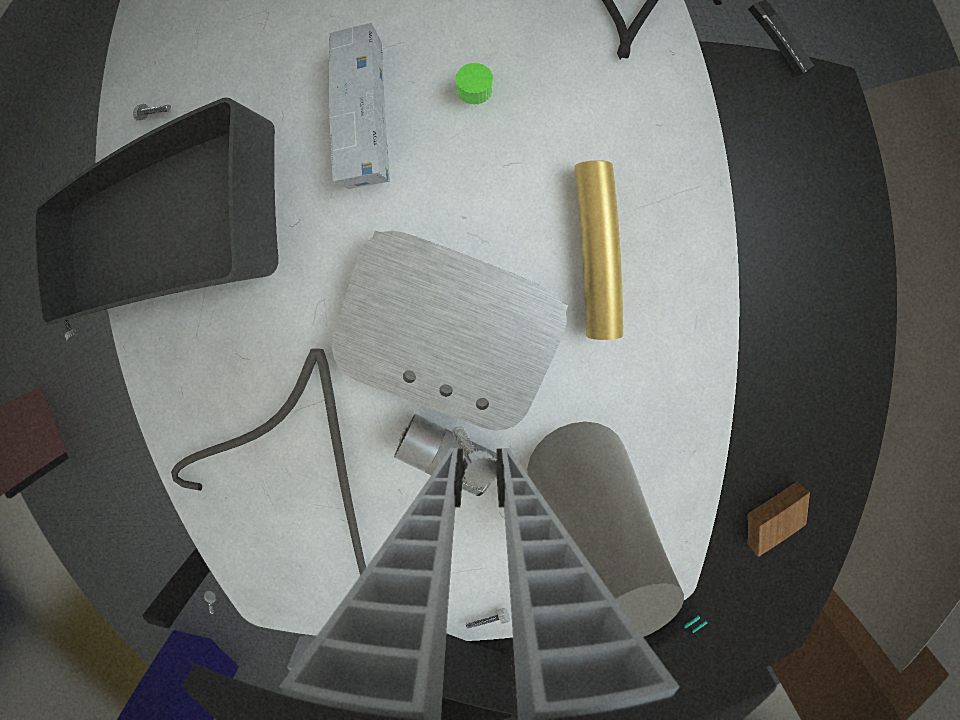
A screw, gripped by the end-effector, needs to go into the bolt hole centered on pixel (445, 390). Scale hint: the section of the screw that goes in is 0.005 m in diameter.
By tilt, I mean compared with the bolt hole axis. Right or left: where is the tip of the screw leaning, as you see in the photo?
left

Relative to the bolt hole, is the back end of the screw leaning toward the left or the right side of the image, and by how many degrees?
Toward the right side, 15.7 degrees

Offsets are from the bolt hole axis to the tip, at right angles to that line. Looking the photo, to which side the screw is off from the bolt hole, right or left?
Right

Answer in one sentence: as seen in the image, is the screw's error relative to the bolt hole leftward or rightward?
Its error is rightward.

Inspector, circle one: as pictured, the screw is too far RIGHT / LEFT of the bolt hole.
Right

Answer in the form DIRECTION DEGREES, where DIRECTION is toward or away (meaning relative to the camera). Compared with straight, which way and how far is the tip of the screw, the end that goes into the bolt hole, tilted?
away 3.5

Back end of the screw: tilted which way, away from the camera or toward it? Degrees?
Toward the camera, 3.5°

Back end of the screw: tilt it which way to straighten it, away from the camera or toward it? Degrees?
Away from the camera, 3.5°

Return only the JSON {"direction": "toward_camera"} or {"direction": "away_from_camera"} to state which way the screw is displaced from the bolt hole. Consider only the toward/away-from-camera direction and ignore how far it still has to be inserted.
{"direction": "away_from_camera"}

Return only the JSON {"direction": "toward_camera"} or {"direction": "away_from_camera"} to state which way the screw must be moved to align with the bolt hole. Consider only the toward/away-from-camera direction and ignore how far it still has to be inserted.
{"direction": "toward_camera"}

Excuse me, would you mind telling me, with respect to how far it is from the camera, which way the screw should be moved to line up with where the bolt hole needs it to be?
Nearer the camera
